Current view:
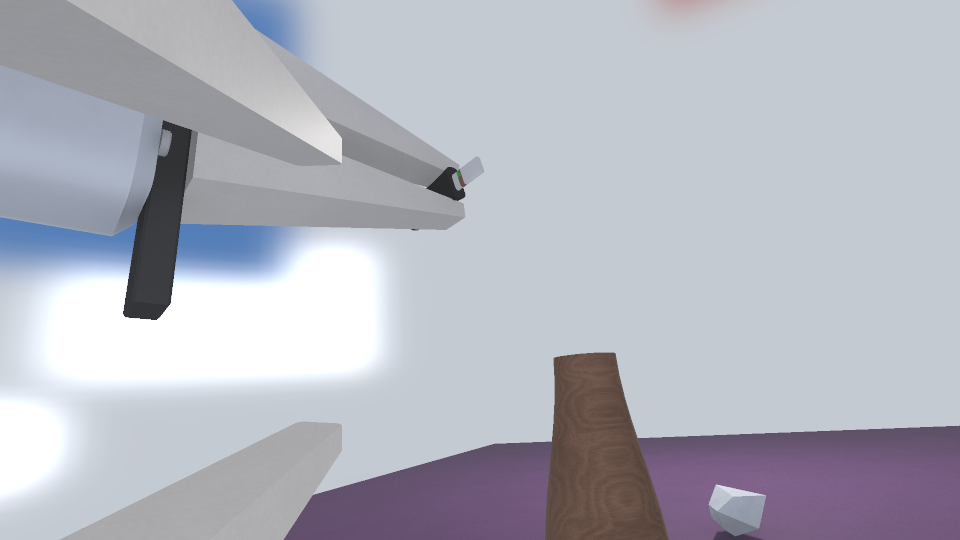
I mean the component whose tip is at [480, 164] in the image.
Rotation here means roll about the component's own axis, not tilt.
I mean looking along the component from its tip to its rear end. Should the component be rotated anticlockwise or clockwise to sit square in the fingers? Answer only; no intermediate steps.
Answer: Clockwise
